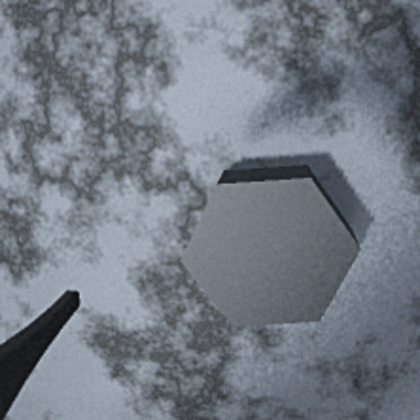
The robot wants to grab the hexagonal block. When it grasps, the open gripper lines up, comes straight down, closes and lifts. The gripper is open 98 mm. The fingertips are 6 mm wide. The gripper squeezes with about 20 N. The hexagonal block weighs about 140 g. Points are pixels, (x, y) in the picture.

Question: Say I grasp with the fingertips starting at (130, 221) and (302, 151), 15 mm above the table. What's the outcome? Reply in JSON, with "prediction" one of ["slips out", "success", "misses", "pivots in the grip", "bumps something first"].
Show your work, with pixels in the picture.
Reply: Way in: clear.
The fingers overlap it by 15 mm from their tips.
They meet a corner or a slope.
That's too steep for friction to hold.
Answer: {"prediction": "slips out"}
